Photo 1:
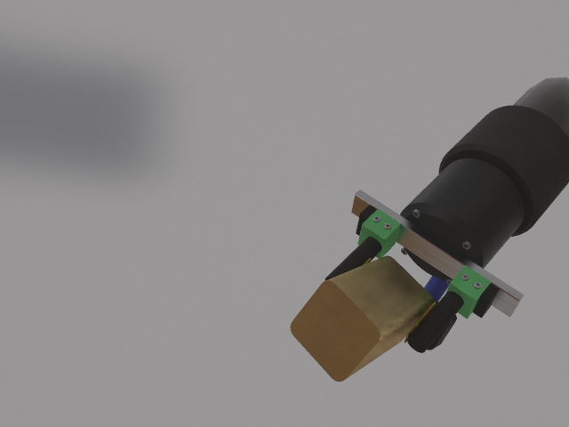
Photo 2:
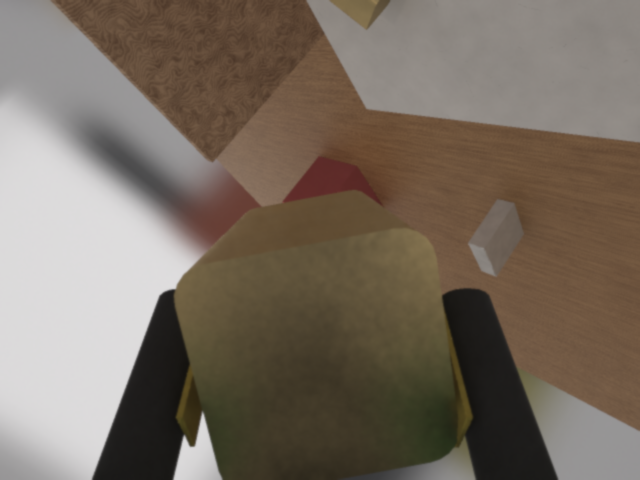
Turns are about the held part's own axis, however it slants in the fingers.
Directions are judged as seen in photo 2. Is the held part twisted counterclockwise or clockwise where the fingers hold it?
counterclockwise
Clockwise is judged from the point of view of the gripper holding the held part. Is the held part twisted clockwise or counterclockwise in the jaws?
counterclockwise
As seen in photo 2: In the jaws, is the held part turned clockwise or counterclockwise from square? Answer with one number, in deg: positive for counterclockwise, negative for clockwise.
10
